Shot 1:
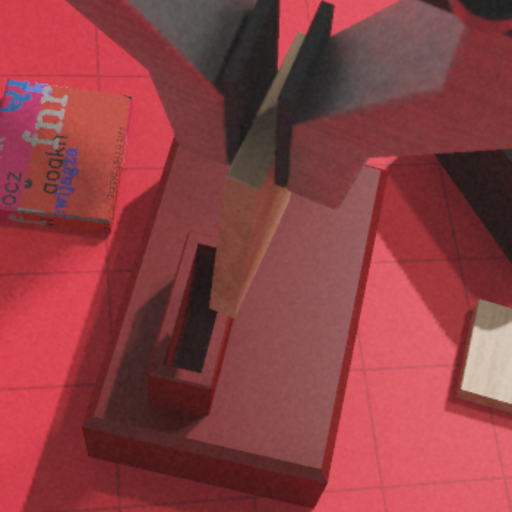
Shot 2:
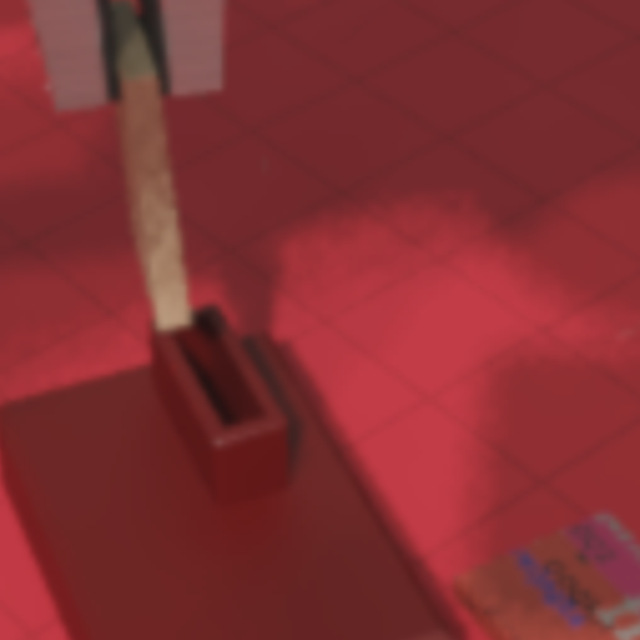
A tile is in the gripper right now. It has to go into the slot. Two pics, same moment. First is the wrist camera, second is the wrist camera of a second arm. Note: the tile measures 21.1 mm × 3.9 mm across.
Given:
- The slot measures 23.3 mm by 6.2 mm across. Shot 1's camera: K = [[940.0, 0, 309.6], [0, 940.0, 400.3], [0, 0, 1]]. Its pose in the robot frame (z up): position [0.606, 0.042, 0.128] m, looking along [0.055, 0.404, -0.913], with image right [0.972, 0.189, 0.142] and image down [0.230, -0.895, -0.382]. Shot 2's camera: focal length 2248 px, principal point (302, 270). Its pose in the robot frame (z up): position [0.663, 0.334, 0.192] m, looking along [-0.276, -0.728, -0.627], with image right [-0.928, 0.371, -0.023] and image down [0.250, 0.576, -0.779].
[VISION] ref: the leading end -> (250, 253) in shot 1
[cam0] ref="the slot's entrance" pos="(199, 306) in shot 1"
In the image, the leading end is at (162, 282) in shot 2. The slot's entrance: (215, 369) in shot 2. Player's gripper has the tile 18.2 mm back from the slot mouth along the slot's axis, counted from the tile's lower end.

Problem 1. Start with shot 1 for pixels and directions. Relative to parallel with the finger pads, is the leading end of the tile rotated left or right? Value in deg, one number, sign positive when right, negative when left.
-2
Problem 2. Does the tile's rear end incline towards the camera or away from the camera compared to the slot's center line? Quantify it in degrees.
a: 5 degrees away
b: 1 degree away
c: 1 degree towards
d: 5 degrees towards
d
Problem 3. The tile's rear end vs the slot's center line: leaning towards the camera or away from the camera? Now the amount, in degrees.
towards, 5 degrees
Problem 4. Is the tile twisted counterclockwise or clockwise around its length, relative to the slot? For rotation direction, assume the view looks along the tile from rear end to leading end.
clockwise
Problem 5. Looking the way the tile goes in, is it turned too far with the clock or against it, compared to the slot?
With it
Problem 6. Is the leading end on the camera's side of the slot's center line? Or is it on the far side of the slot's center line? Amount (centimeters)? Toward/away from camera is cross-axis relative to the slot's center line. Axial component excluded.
0.00 cm
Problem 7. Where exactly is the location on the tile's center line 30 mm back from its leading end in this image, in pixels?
(272, 140)
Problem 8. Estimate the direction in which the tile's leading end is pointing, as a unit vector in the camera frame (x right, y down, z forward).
[-0.15, 0.29, 0.94]
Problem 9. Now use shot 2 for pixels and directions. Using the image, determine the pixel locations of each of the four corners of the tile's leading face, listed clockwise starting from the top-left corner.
(135, 241), (164, 236), (190, 324), (159, 330)
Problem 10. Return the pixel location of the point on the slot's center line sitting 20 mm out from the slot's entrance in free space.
(208, 254)
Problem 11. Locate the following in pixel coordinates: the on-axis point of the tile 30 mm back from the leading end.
(134, 82)
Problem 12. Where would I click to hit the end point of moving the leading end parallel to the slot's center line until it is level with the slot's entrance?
(170, 385)
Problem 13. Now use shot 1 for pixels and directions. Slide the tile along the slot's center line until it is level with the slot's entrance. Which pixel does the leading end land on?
(240, 311)
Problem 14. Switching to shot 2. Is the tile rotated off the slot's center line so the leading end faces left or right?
right
